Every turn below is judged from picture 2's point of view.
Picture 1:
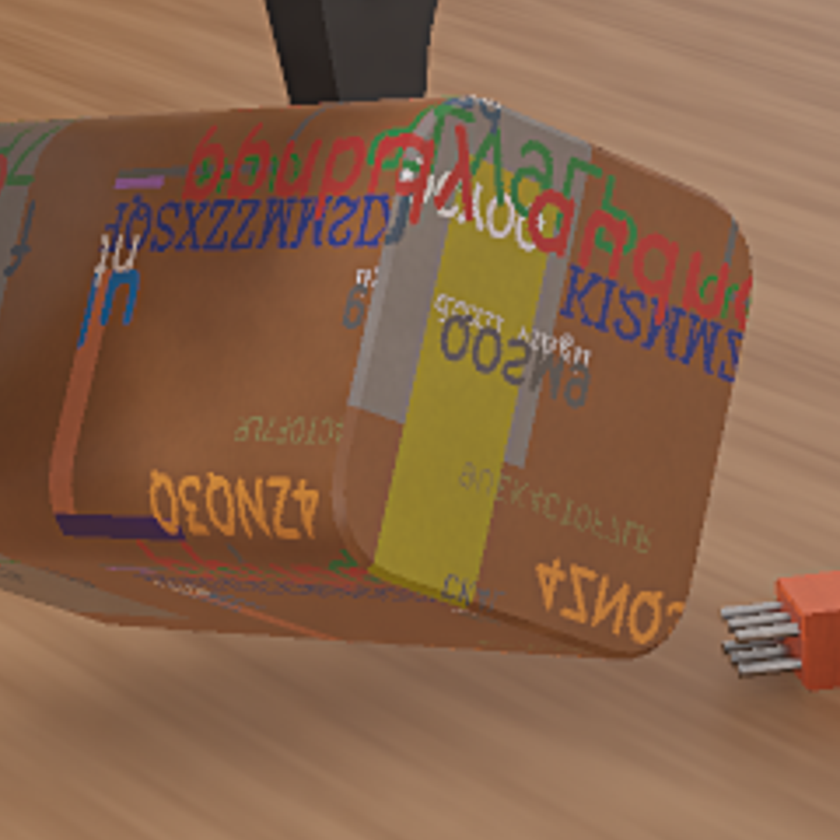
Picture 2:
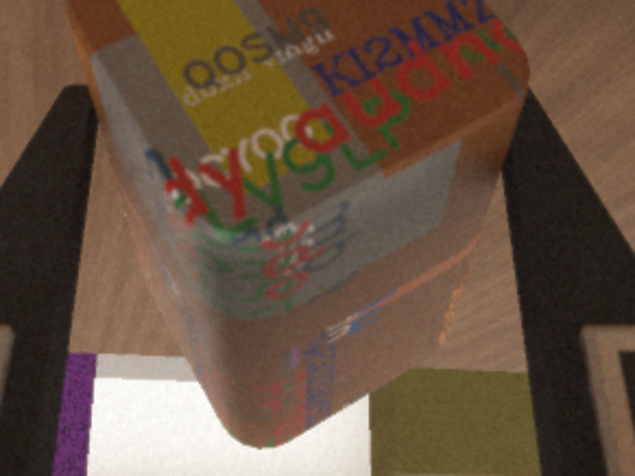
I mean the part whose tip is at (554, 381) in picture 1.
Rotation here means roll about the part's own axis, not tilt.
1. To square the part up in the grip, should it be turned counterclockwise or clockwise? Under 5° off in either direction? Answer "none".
clockwise
